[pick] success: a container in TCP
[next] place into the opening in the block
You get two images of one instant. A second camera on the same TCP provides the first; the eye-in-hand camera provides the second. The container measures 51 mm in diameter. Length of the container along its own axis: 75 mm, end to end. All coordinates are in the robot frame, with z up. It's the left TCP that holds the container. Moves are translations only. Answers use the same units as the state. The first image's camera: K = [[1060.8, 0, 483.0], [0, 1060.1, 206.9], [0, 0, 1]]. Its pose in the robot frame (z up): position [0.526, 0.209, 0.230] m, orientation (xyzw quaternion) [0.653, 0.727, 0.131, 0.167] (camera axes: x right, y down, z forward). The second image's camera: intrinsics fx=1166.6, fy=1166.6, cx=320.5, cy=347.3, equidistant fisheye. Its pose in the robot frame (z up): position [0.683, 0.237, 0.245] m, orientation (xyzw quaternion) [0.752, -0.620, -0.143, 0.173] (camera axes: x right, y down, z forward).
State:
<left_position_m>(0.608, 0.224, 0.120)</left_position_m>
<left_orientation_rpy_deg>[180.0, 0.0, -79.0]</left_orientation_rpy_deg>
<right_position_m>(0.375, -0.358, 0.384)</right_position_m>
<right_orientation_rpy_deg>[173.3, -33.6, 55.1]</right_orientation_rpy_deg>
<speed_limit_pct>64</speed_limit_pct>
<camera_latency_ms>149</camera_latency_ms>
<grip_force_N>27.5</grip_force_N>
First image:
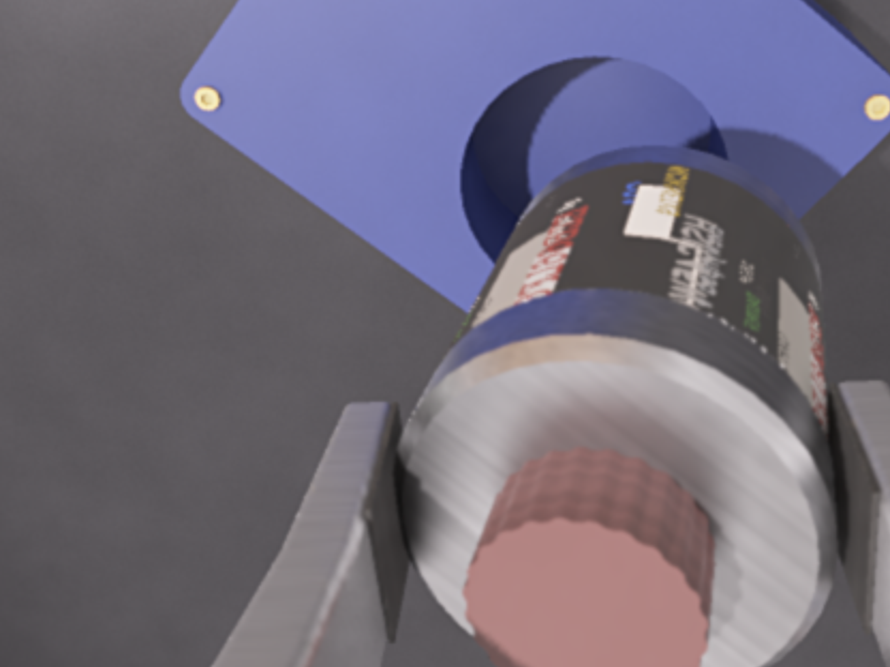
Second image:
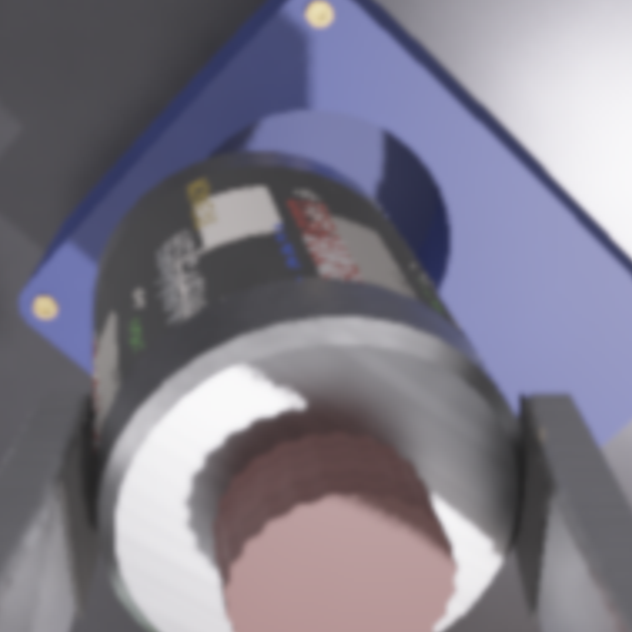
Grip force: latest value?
27.5 N
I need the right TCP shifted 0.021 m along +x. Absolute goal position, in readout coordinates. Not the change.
(0.396, -0.358, 0.384)
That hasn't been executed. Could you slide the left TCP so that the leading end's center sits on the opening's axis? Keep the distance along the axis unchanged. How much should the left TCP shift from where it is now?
(-0.002, -0.010, 0.000)
